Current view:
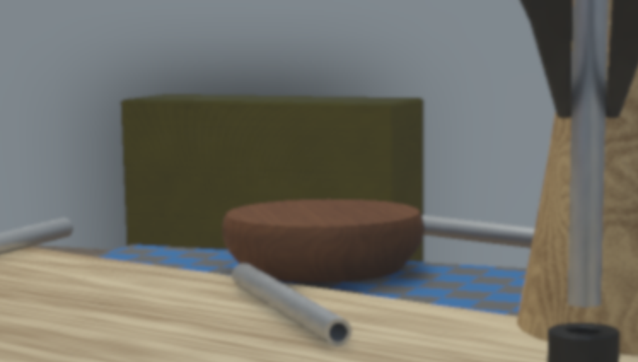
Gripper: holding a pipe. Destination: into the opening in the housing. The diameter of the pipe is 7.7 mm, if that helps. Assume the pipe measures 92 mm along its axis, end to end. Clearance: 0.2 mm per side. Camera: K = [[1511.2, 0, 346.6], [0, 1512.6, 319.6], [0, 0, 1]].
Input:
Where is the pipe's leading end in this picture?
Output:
x=584, y=303

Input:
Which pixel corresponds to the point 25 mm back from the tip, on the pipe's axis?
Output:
x=586, y=197

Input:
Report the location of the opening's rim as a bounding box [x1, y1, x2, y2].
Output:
[566, 326, 601, 333]

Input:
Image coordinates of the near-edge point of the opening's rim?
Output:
x=583, y=333

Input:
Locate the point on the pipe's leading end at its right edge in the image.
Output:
x=601, y=304

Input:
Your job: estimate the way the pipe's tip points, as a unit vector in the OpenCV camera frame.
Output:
[0.01, 0.98, 0.21]

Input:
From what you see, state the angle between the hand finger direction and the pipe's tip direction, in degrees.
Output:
59.3 degrees

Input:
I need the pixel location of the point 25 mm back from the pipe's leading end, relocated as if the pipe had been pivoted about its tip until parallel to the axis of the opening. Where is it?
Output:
x=586, y=197

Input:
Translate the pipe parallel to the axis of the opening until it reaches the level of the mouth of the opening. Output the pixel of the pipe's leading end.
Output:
x=583, y=329

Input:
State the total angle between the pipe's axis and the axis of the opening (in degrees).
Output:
0.1 degrees
